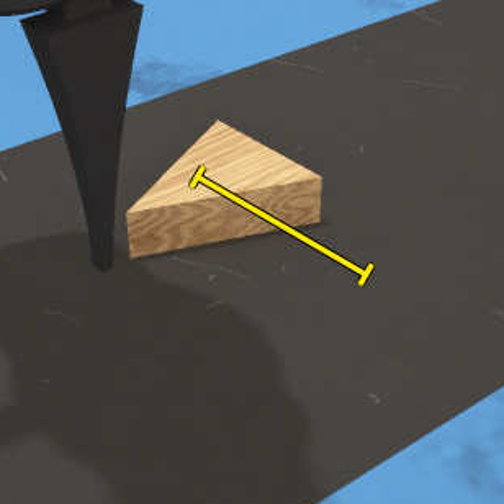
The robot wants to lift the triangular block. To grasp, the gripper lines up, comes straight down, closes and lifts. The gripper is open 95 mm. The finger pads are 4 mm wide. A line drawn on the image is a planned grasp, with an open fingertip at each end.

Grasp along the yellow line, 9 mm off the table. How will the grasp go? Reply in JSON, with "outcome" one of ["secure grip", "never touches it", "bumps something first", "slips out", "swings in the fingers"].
{"outcome": "bumps something first"}
